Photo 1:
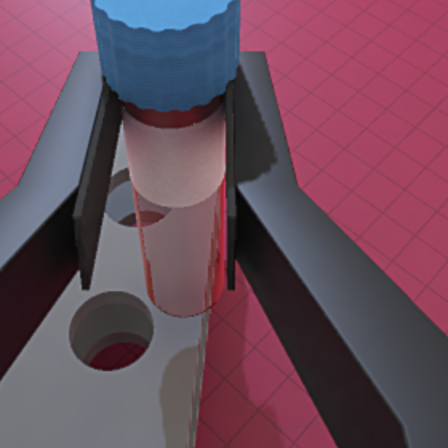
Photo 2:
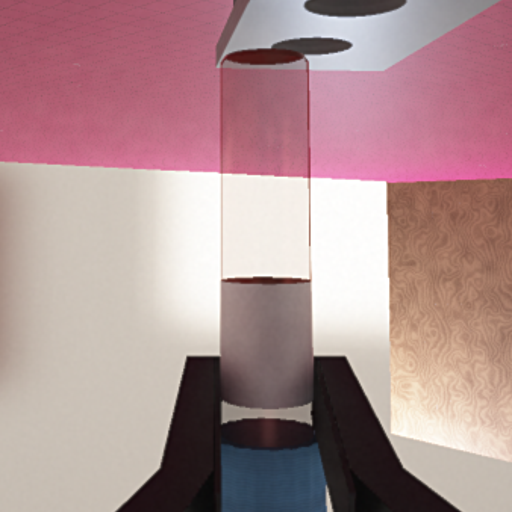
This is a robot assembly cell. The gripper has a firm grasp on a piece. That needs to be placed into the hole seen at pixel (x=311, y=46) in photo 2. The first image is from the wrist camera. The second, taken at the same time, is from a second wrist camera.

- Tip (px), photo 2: (264, 57)
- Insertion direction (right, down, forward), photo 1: [0.00, 0.68, 0.74]
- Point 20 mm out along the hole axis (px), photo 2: (313, 155)
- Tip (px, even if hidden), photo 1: (185, 283)
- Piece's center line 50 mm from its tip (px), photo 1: (172, 89)
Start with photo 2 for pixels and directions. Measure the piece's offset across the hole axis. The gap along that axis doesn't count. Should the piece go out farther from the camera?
Yes
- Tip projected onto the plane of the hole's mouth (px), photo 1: (186, 302)
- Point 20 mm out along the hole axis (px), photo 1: (130, 131)
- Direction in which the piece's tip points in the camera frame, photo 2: [0.00, -0.99, 0.11]
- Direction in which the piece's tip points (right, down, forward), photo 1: [0.00, 0.68, 0.74]
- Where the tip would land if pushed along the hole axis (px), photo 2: (264, 13)
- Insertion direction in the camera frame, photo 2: [0.00, -0.99, 0.11]
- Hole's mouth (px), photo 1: (138, 195)
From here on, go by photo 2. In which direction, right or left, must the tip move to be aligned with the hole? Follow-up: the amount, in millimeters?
Right, 8 mm
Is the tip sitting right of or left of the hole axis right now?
Left
